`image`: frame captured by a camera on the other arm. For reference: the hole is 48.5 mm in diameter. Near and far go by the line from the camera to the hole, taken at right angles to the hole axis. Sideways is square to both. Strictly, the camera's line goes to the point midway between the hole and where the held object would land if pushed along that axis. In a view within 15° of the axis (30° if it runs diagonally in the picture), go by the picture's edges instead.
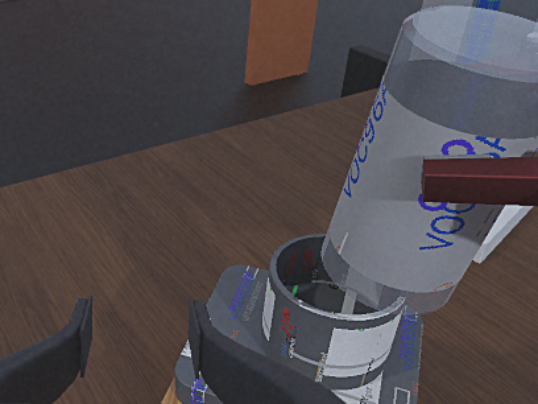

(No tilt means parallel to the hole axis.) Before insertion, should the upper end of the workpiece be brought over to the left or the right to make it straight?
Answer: left
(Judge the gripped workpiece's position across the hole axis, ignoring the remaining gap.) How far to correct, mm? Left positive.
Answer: 15.7 mm
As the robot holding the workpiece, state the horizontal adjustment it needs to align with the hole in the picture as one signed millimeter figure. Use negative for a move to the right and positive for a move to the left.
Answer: +15.7 mm
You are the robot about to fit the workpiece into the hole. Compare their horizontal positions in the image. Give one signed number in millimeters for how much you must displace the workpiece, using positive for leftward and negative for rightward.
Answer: +15.7 mm
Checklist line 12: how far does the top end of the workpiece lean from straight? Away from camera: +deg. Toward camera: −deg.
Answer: -3.1°
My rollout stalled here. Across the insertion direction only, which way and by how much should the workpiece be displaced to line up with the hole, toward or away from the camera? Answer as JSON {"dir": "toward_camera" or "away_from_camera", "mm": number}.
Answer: {"dir": "away_from_camera", "mm": 8.6}
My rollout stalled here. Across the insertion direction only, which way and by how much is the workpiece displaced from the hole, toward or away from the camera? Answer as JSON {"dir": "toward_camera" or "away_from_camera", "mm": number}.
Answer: {"dir": "toward_camera", "mm": 8.6}
